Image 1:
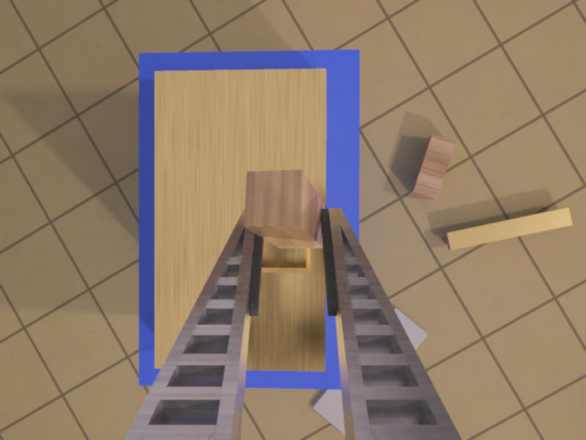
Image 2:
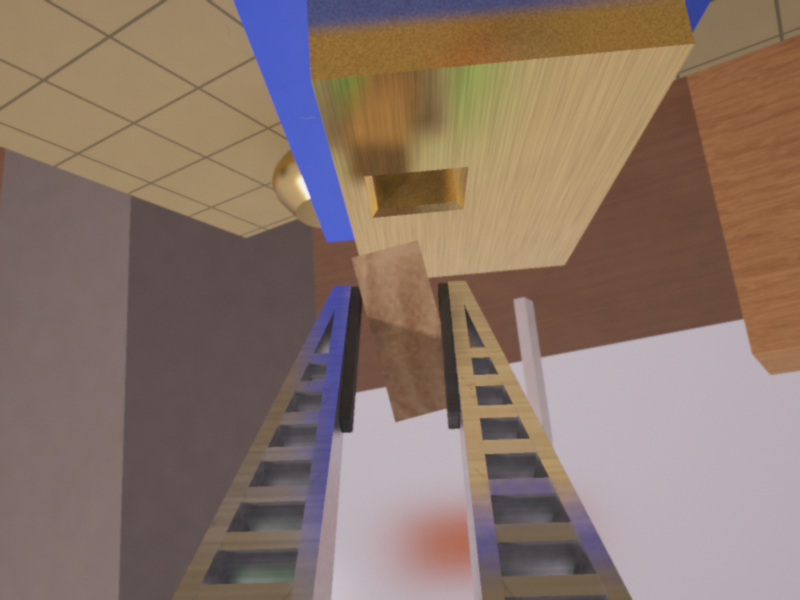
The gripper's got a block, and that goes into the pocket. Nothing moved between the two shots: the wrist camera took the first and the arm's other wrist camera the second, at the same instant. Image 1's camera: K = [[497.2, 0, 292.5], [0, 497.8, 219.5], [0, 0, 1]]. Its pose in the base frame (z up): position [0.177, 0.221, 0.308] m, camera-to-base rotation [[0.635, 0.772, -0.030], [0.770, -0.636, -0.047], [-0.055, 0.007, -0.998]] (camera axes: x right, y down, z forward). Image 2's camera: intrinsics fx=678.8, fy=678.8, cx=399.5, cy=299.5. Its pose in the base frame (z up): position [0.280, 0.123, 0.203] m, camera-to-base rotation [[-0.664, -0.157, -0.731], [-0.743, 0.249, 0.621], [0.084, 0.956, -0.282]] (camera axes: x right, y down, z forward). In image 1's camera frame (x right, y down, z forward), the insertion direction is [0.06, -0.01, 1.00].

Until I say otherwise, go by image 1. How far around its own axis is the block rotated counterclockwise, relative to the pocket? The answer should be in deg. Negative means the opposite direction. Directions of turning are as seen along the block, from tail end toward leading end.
0
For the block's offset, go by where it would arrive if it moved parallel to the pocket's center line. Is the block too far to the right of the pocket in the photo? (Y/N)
Y
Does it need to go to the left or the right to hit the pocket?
left
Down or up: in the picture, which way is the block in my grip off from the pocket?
up
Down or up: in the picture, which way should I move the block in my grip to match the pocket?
down
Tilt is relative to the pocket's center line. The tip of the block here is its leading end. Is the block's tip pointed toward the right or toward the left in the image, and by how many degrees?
Toward the right, 10°
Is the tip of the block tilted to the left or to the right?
The tip is tilted to the right.
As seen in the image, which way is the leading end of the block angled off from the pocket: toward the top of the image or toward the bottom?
bottom
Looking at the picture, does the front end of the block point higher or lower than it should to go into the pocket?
lower
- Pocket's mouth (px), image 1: (279,241)
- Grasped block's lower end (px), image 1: (301,225)
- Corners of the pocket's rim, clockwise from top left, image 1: (252,214), (306,214), (305,268), (252,268)
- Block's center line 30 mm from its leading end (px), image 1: (277,202)
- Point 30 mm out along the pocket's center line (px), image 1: (270,246)
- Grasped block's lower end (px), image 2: (385,253)
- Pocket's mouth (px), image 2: (417,194)
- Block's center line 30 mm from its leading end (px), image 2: (421,387)
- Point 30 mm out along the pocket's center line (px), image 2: (430,329)
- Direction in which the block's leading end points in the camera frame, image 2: [-0.26, -0.96, 0.07]
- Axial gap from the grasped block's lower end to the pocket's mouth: 10.8 mm
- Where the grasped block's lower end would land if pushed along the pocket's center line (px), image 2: (381,208)
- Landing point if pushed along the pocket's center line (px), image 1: (303,225)
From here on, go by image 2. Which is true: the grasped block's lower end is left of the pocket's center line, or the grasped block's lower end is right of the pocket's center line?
Left
